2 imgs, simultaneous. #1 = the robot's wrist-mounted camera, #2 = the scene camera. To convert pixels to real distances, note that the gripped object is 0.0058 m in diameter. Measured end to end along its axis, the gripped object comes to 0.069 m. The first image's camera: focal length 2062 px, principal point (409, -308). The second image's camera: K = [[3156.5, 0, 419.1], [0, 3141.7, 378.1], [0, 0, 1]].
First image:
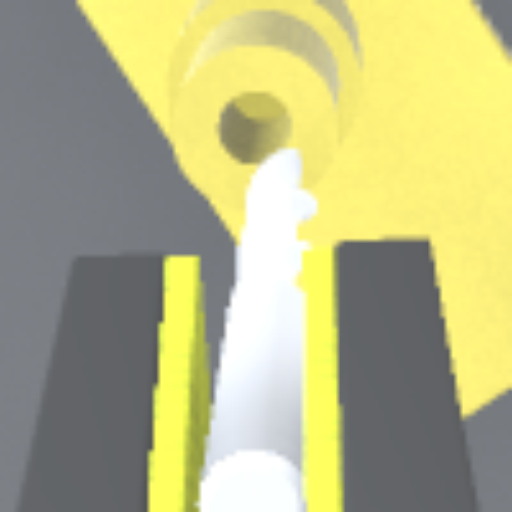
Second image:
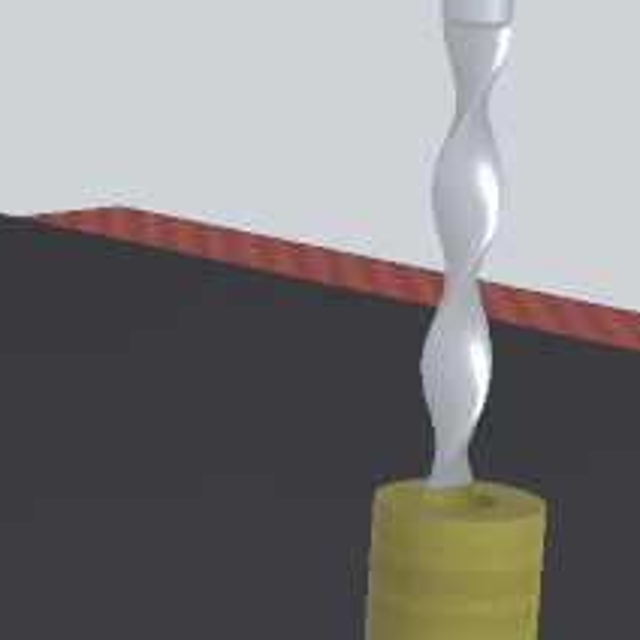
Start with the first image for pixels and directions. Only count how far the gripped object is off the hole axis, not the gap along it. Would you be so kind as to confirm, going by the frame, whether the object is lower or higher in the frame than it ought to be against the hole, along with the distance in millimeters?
Lower, 4.3 mm
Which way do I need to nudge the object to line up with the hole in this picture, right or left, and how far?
Left, 2.4 mm
